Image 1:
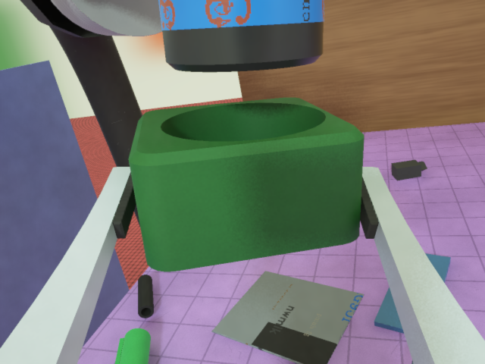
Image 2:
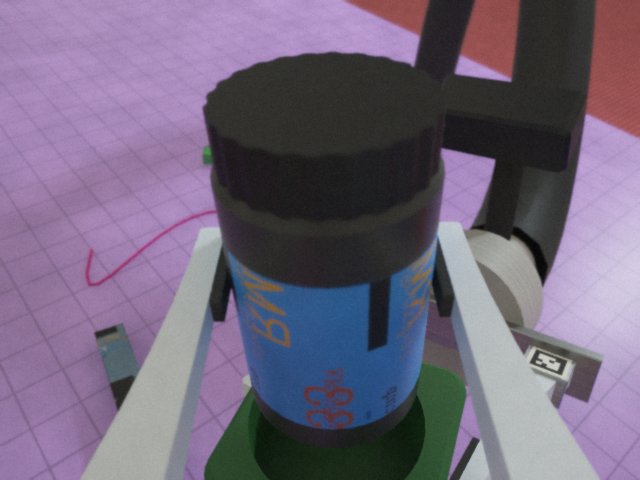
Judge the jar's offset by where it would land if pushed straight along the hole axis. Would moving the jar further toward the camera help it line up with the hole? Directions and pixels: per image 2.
Yes
